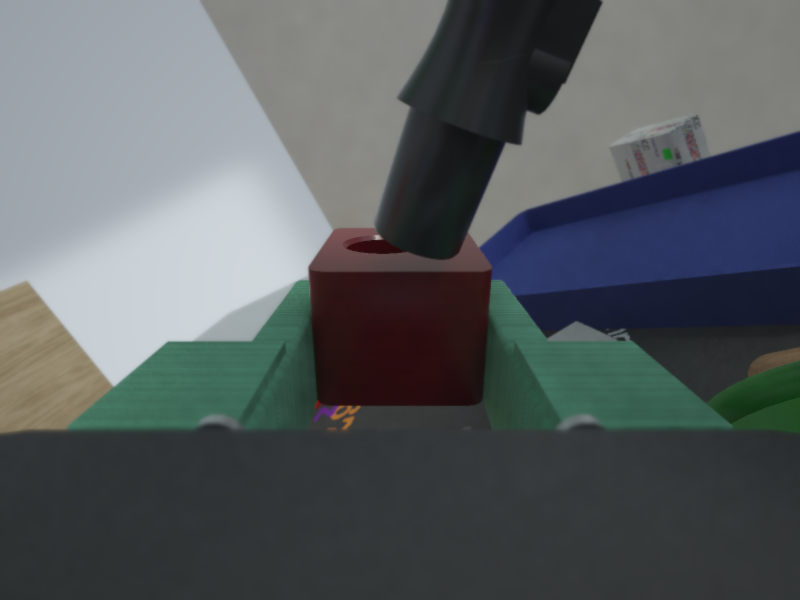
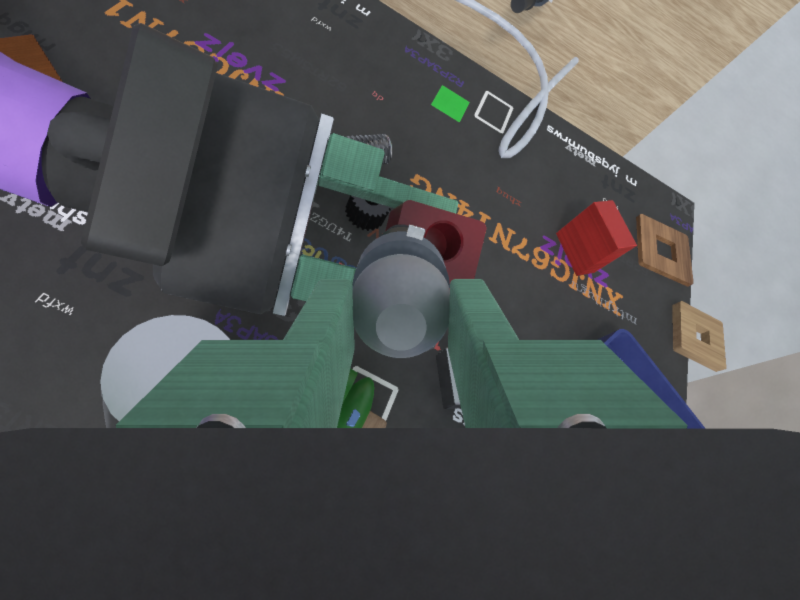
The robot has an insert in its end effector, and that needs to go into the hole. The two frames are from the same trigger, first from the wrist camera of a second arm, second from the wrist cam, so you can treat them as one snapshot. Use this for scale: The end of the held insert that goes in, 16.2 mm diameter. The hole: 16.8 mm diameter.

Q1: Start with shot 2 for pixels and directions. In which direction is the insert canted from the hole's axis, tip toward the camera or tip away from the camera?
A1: Away
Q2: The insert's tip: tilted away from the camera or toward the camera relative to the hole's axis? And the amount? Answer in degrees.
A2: Away, 16°
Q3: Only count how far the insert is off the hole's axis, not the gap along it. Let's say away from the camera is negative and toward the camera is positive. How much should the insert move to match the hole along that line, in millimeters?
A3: -20 mm
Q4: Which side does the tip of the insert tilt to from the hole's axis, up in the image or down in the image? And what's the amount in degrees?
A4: Up, 12°
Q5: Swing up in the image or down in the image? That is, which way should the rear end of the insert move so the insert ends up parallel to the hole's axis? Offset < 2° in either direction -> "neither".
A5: Up
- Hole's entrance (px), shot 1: [384, 243]
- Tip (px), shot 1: [415, 238]
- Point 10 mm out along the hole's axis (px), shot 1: [383, 197]
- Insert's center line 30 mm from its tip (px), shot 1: [483, 56]
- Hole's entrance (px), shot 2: [443, 241]
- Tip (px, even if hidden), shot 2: [401, 243]
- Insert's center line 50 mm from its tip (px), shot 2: [401, 276]
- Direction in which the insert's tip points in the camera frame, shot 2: [0.00, -0.33, 0.94]
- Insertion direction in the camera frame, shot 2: [-0.22, -0.06, 0.97]
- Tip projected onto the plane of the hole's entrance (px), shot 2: [398, 243]
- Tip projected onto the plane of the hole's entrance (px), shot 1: [415, 268]
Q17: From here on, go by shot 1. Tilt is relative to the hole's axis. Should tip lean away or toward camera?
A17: toward
